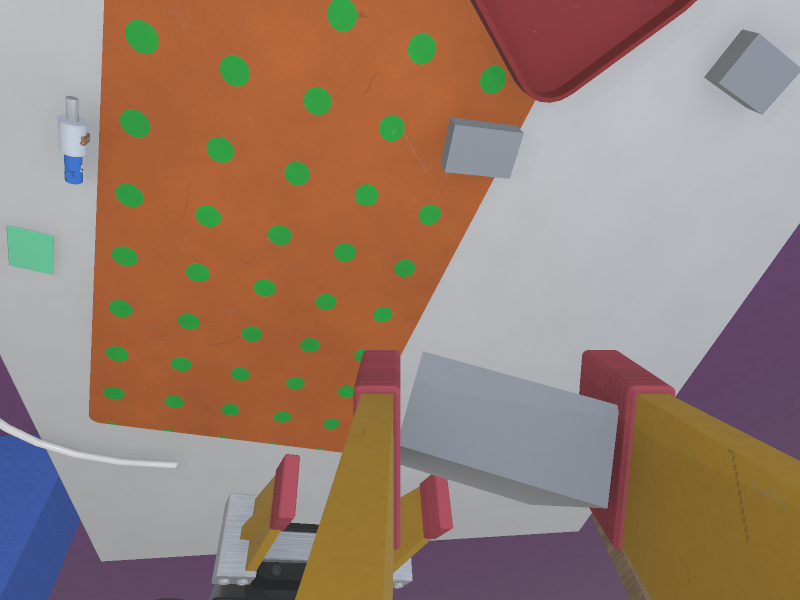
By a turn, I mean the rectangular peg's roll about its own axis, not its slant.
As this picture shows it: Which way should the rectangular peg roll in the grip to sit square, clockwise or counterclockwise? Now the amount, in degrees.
Counterclockwise, 16 deg
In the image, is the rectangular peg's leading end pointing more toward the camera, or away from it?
Away
